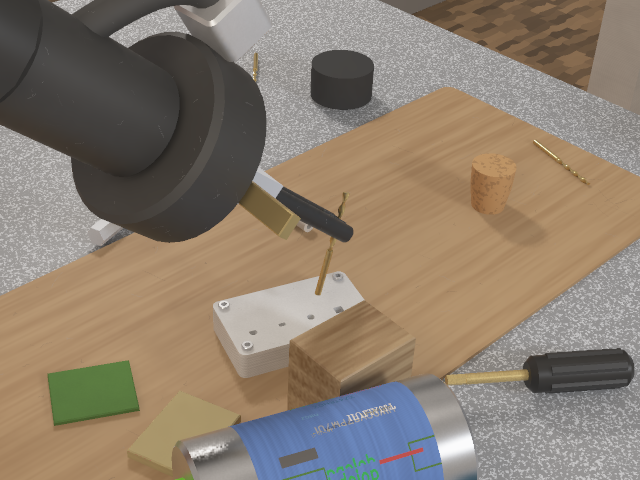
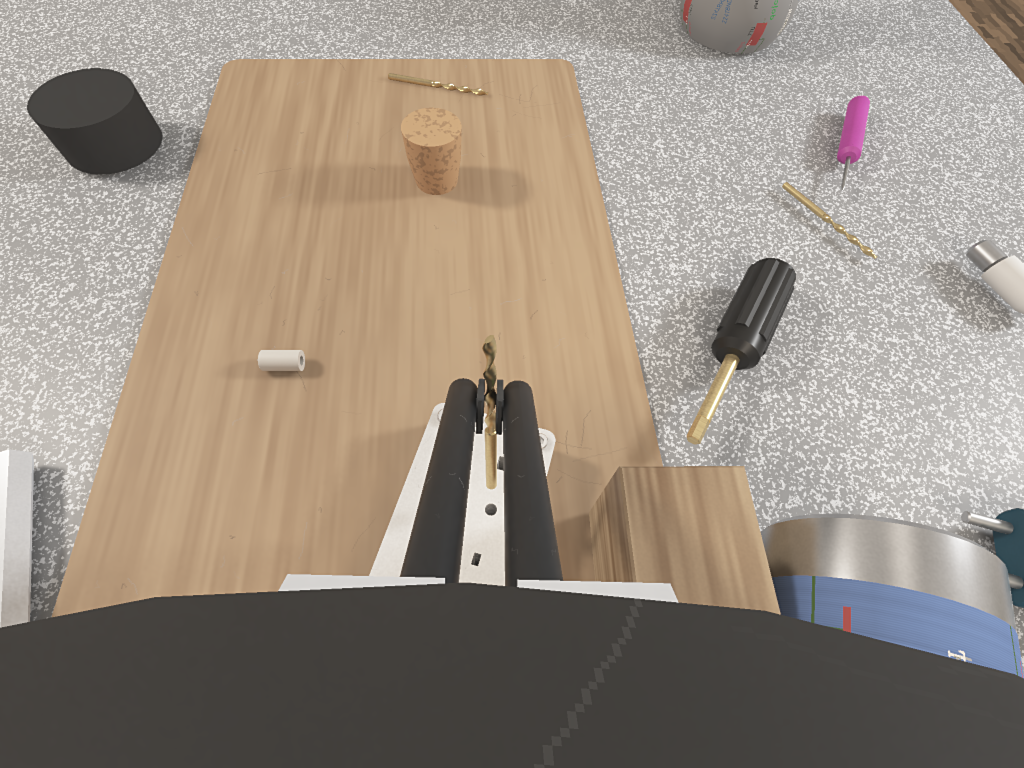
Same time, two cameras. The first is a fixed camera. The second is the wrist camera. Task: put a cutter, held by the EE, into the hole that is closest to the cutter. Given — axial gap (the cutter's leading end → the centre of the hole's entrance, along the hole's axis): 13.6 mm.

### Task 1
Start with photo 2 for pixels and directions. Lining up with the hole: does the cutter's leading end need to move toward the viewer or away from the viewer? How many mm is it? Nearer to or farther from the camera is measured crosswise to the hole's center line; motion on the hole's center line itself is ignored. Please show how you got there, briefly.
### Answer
Photo 2: bottom at (491, 485), hole at (490, 509)
Photo 1: bottom at (317, 294), hole at (310, 317)
Let g be the gap along the axis, d the offset away from photo 2's camera, and s the offset to the right in photo 2
s ≈ -0.1 mm
In photo 2 it looks 7.4 mm out along the axis: 0.26 g + 0.97 d = 7.4
In photo 1 it looks 12.1 mm out along the axis: 0.76 g + 0.42 d - 0.49 s = 12.1
Solving: g = 13.7 mm, d = 4.0 mm
Answer: toward, 4.0 mm
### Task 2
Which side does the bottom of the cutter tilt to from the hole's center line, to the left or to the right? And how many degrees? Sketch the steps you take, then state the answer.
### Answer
Bottom at (491, 485)
50 mm back along its center line: (489, 369)
If it were straight, that would be at (493, 418)
The difference has a component of 5.2 px to the left
At about 4.21 px/mm, that's 5.2 / 4.21 = 1.2 mm
Its upper end leans asin(1.2 / 50) = 1° that way, so its bottom points to the right
Answer: right, 1 deg
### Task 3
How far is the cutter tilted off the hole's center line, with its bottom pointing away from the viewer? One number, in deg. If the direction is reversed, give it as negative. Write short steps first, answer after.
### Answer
If it were straight, the cutter would be seen about 17° from end-on
It's seen about 34° from end-on
Its upper end leans 34 - 17 = 17° away from the viewer, so its bottom points toward the viewer
Answer: -17
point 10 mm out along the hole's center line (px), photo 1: (311, 302)
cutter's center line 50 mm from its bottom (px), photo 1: (341, 209)
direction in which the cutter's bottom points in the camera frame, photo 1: [-0.24, 0.88, 0.40]
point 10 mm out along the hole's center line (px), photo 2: (491, 501)
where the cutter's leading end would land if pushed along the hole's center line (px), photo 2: (491, 497)
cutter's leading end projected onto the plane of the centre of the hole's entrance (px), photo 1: (316, 314)
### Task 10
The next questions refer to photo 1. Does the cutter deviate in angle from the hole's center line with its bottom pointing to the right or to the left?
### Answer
left
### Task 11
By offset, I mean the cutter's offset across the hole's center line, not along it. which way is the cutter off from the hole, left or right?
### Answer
right
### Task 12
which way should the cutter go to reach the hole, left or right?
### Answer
left
